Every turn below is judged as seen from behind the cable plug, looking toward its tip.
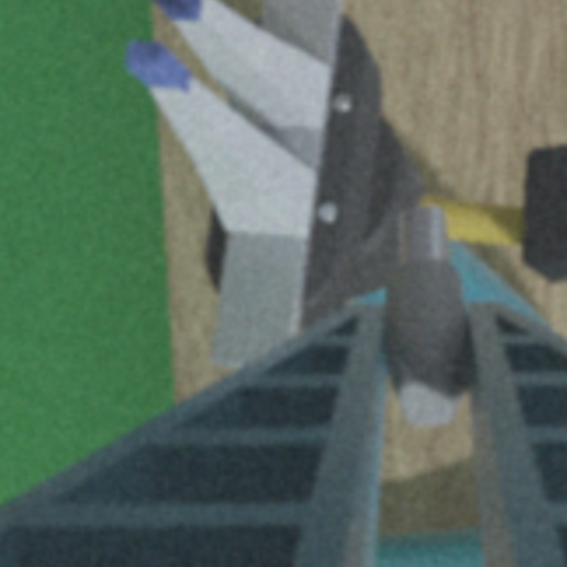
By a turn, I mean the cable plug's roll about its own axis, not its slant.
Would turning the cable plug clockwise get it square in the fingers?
yes
